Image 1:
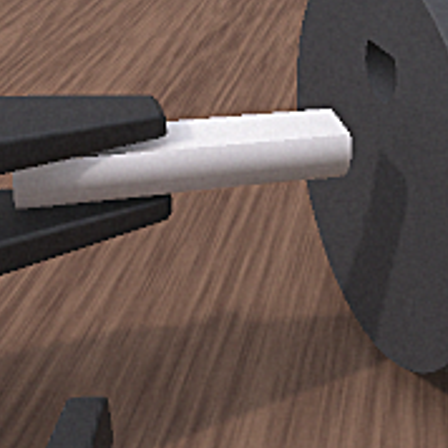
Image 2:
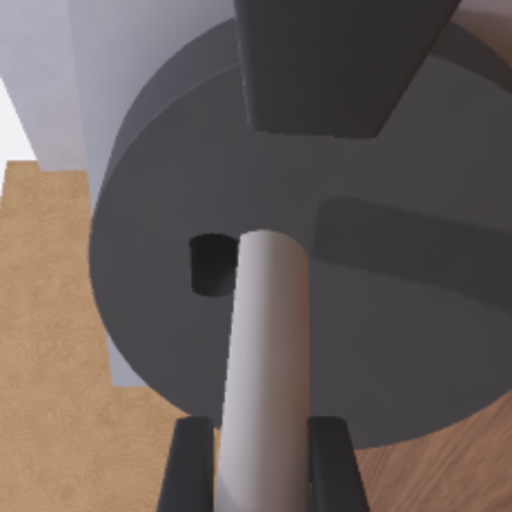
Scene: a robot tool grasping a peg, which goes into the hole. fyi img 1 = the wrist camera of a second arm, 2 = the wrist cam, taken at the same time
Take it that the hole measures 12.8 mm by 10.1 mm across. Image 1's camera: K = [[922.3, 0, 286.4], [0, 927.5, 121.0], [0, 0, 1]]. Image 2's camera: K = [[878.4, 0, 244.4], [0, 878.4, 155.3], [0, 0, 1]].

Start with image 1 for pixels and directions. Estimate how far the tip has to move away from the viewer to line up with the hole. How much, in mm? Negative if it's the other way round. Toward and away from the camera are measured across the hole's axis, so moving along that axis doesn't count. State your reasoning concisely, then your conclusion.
Image 1: tip at (338, 139), hole at (380, 67)
Image 2: tip at (265, 264), hole at (213, 265)
Let g be the gap along the axis, d the offset away from image 1's camera, and s the offset downward in image 1
s ≈ 11.4 mm
In image 1 it looks 8.9 mm out along the axis: 0.91 g + 0.42 d - 0.02 s = 8.9
In image 2 it looks 7.5 mm across the axis (right is positive): 0.52 d + 0.85 s = 7.5
Solving: g = 12.0 mm, d = -4.2 mm
Answer: 4.2
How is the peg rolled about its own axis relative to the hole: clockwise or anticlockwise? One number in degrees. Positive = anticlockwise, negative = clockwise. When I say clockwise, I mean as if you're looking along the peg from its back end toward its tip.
-1
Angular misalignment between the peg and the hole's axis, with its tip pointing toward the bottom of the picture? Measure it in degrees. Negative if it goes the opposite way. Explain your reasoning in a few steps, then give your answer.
Tip at (338, 139)
30 mm back along its center line: (166, 155)
If it were straight, that would be at (169, 168)
The difference has a component of 13.7 px toward the top of the picture
At about 6.14 px/mm, that's 13.7 / 6.14 = 2.2 mm
Its back end leans asin(2.2 / 30) = 4° that way, so its tip points toward the bottom of the picture
Answer: 4
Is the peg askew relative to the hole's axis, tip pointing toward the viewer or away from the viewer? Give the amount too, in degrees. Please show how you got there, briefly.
Tip at (338, 139)
30 mm back along its center line: (166, 155)
If it were straight, that would be at (169, 168)
The difference has a component of 1.7 px away from the viewer
At about 1.17 px/mm, that's 1.7 / 1.17 = 1.5 mm
Its back end leans asin(1.5 / 30) = 3° that way, so its tip points toward the viewer
Answer: 3 deg toward
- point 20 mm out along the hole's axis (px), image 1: (276, 82)
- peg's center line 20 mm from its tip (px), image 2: (259, 367)
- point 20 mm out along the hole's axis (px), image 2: (207, 349)
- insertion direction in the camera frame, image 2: [0.01, -0.48, 0.87]
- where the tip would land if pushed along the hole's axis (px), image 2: (264, 219)
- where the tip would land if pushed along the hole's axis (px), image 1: (400, 129)
